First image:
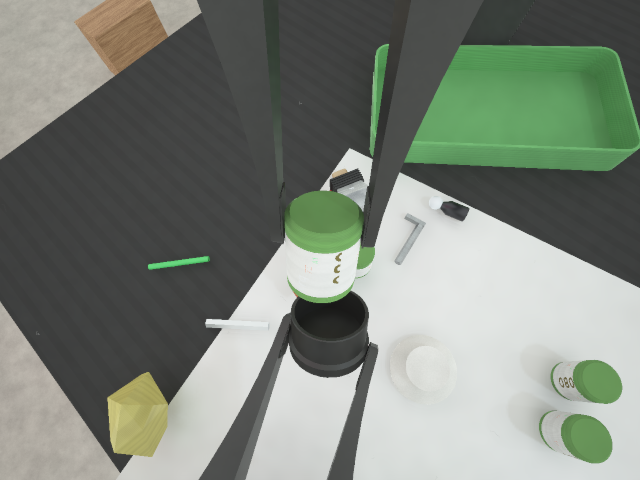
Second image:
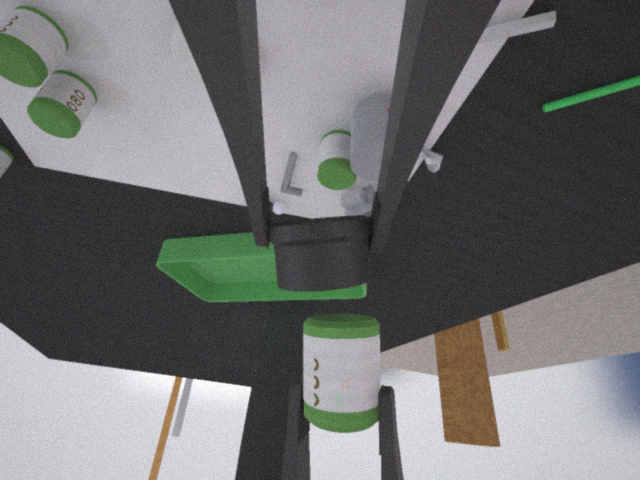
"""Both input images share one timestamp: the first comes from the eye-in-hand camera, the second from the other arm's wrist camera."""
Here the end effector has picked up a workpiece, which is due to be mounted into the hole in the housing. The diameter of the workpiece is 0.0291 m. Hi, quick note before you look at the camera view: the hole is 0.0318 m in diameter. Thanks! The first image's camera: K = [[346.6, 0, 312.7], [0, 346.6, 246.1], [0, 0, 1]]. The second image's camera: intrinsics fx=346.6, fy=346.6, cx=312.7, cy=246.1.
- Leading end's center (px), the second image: (341, 317)
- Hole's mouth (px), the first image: (329, 310)
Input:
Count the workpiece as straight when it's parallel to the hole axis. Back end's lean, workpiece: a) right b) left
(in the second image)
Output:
b
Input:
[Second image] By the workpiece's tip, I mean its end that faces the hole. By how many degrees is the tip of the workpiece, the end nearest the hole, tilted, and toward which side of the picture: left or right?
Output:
4.1° to the right
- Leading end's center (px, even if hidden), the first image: (320, 278)
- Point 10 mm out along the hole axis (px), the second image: (326, 308)
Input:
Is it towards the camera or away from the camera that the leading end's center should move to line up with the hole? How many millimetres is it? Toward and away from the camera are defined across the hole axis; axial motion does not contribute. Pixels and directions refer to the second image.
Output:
Towards, 3 mm
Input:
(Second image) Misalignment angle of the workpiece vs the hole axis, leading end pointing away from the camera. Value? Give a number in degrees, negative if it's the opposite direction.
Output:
7.7
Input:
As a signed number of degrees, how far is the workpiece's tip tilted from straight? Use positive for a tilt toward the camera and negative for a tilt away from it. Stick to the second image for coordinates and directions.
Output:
-7.7°
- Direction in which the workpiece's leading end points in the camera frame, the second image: [0.00, -1.00, 0.08]
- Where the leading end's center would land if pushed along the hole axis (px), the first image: (320, 303)
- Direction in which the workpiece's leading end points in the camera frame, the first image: [-0.02, 0.72, 0.69]
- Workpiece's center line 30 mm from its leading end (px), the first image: (323, 226)
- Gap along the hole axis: 15 mm
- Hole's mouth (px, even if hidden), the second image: (323, 282)
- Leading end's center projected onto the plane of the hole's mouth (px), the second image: (338, 280)
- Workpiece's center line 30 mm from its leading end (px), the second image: (342, 397)
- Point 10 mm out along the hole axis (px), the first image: (330, 294)
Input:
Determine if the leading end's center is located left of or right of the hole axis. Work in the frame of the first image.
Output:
Left
